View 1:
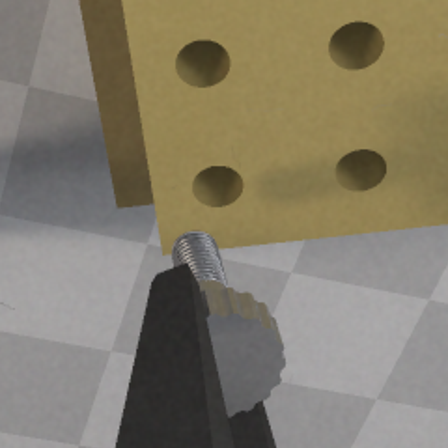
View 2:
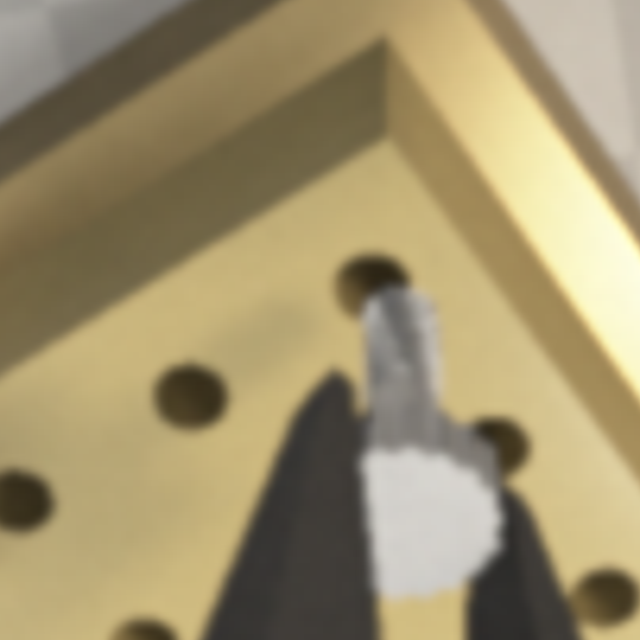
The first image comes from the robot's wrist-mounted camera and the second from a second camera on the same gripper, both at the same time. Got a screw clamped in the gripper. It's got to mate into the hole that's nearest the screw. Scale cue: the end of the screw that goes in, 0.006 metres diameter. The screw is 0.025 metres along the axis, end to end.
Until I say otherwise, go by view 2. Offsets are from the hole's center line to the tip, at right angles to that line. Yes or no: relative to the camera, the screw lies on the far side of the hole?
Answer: No
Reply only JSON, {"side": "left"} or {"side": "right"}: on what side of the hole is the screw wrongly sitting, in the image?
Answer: {"side": "right"}
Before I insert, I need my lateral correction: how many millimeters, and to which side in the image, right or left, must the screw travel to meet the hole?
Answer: 2 mm, left
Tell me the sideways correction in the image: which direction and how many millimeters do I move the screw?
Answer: Left, 2 mm
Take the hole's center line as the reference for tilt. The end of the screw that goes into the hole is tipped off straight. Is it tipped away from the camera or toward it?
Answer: toward
